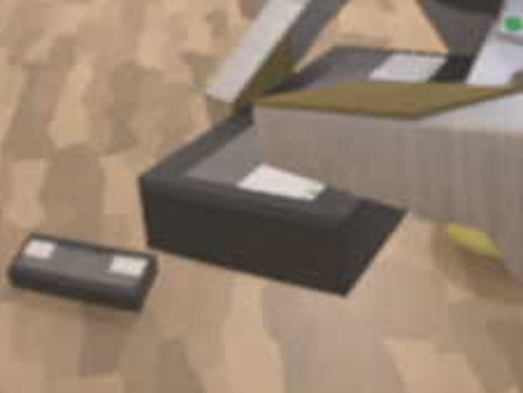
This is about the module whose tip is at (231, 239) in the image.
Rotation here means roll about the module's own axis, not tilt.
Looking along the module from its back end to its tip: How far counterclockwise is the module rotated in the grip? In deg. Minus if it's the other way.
-12
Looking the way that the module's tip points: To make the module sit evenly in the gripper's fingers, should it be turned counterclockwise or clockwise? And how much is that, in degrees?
Counterclockwise, 12 deg
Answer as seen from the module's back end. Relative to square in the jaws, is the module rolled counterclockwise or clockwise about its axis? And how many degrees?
Clockwise, 12 deg
